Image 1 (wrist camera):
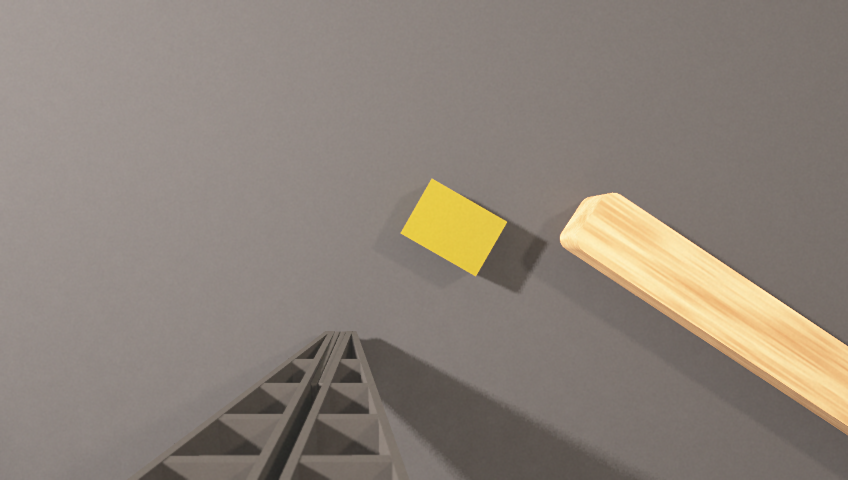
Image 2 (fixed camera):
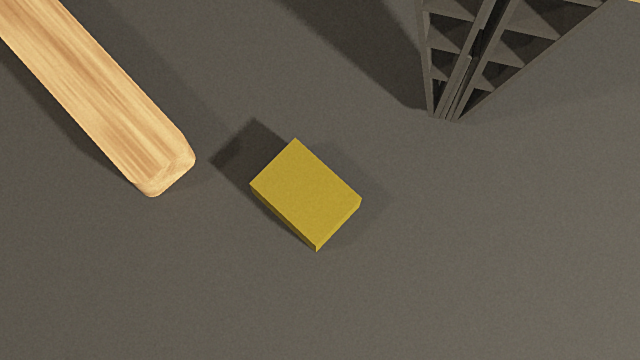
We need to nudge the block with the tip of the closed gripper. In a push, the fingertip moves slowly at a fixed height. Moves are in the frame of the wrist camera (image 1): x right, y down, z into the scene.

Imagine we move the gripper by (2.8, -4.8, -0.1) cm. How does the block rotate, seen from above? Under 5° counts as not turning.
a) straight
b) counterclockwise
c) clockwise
c
